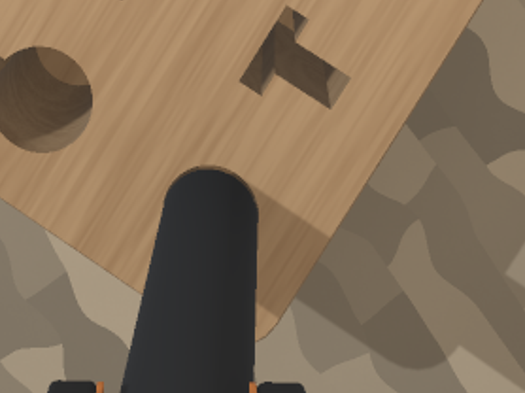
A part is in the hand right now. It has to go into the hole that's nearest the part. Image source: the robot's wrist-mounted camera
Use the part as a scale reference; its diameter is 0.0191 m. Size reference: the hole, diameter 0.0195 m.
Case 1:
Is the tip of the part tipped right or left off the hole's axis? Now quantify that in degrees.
0°
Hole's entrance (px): (210, 213)
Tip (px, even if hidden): (210, 213)
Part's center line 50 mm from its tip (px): (192, 351)
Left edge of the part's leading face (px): (172, 206)
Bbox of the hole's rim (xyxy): [163, 165, 258, 261]
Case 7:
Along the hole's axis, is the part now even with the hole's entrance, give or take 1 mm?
Yes
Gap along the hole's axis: 0.2 mm
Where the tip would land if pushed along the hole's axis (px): (210, 213)
